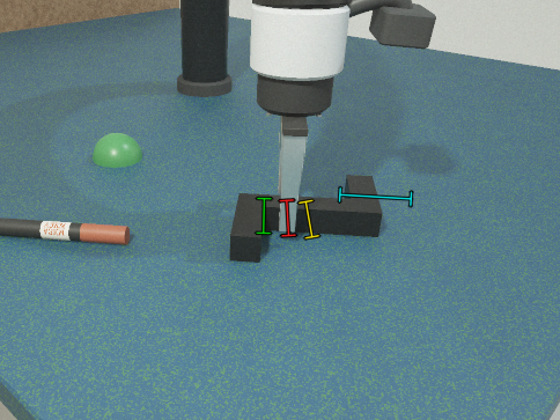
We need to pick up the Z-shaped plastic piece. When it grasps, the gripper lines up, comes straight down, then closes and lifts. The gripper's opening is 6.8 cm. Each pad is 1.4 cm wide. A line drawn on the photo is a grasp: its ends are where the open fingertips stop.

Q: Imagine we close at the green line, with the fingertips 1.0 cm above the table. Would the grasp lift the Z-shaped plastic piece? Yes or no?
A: No
